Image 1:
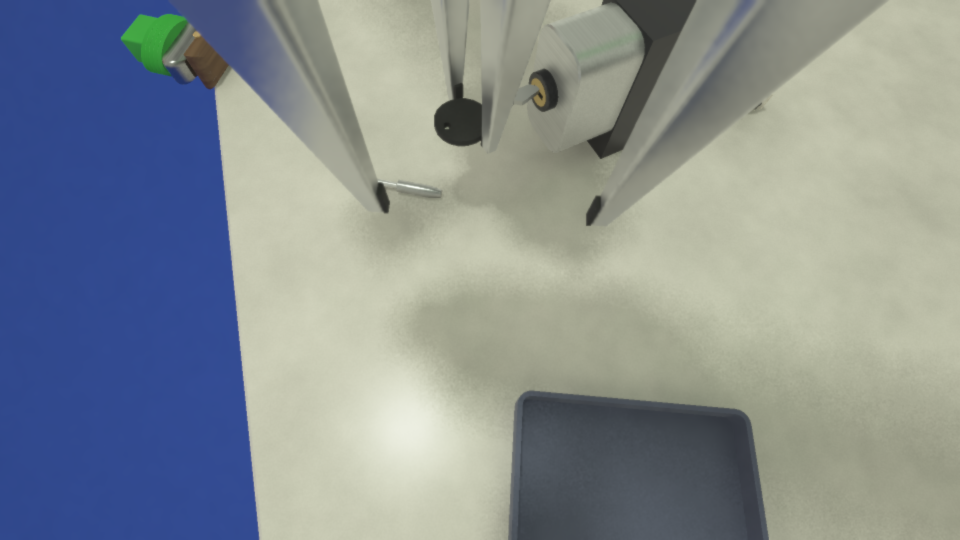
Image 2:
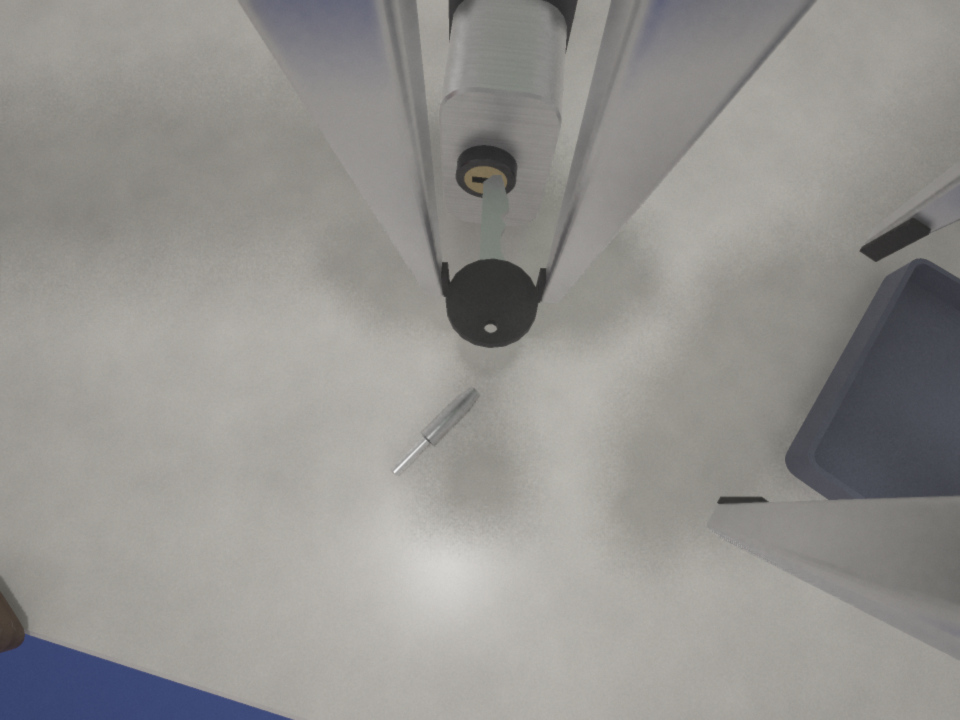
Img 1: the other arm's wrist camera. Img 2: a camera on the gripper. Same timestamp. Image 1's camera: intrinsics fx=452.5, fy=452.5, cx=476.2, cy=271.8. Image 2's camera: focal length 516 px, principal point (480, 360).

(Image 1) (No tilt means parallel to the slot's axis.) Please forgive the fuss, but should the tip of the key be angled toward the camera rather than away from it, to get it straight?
Yes

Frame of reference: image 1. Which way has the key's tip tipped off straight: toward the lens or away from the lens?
Away from the lens, by 2°.

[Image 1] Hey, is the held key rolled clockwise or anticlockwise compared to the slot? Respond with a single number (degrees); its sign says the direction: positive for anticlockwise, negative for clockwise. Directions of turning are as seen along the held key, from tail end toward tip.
2

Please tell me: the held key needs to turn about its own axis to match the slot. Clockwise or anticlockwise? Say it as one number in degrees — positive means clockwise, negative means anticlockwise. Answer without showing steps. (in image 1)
2

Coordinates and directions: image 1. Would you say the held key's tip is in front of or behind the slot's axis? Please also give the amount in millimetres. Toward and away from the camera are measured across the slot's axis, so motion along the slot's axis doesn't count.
in front, 7.8 mm

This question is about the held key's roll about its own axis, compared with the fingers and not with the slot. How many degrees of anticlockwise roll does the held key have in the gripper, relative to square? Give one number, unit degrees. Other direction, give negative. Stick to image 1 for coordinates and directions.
0

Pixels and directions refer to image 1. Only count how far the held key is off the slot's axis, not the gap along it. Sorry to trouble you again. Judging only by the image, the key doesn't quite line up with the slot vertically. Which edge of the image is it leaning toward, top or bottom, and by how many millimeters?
Top, 1.5 mm

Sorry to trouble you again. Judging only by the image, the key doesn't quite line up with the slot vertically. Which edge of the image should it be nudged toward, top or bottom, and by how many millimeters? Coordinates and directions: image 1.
Bottom, 1.5 mm

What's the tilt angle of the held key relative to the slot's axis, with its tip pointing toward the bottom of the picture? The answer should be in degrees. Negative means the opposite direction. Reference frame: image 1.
-2

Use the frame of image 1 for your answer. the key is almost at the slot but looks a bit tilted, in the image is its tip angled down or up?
its tip is angled up.
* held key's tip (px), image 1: (537, 89)
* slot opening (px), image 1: (538, 92)
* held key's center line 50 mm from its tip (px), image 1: (452, 125)
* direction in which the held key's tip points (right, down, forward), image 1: [0.87, -0.45, 0.22]
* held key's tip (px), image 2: (497, 177)
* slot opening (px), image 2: (485, 180)
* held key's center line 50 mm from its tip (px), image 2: (491, 319)
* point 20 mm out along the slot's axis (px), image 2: (480, 231)
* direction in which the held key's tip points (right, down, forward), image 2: [0.05, -0.95, 0.31]
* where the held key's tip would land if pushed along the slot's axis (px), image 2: (498, 168)
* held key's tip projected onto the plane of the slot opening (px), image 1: (544, 87)

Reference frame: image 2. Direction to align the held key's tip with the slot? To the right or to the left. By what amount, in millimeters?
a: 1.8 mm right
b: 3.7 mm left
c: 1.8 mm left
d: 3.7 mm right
b

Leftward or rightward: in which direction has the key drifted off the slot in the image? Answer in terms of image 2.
Rightward
